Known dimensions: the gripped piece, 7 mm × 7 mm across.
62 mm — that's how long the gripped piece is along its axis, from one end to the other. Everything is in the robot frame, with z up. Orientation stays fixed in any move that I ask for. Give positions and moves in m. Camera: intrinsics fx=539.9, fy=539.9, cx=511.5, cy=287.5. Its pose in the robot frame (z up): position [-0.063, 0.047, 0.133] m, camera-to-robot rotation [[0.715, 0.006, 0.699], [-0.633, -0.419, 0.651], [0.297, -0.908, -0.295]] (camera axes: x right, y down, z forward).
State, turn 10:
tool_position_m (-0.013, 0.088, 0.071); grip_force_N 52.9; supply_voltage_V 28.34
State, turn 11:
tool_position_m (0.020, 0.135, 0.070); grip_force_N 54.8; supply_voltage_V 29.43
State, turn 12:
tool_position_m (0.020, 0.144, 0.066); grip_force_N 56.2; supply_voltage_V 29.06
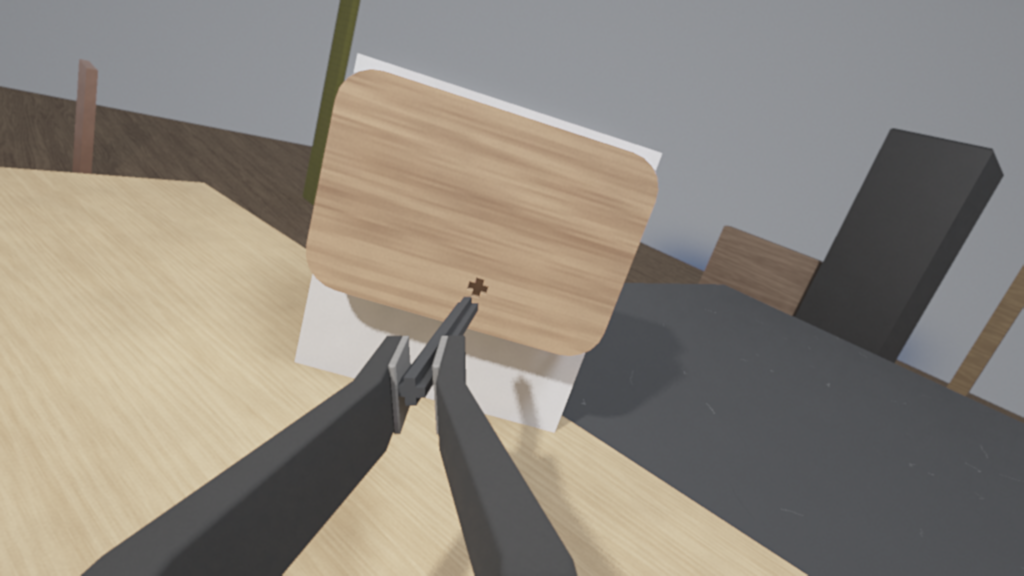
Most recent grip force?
56.2 N

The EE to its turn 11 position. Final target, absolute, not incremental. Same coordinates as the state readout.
(0.020, 0.135, 0.070)

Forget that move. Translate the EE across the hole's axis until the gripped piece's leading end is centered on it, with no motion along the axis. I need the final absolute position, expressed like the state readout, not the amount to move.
(0.022, 0.143, 0.065)
